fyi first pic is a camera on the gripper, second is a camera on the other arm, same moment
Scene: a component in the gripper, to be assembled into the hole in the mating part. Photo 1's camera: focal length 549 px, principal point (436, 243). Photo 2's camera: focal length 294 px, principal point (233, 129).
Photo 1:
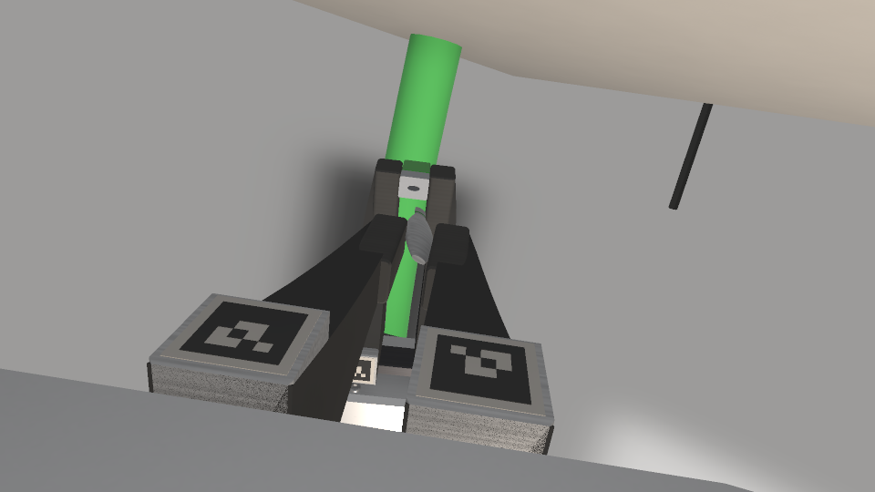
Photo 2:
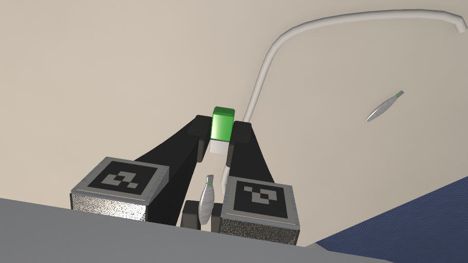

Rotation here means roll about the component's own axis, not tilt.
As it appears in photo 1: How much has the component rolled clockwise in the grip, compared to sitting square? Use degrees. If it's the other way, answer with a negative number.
28

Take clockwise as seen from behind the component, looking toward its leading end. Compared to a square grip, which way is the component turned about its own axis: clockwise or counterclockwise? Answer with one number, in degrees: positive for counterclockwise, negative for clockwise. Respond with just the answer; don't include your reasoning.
-28

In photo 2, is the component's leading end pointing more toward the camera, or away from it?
Toward

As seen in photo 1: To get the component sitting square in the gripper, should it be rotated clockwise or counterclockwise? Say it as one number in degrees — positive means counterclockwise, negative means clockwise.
28

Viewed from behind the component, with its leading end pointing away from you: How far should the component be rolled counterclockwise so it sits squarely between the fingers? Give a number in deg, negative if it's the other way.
28
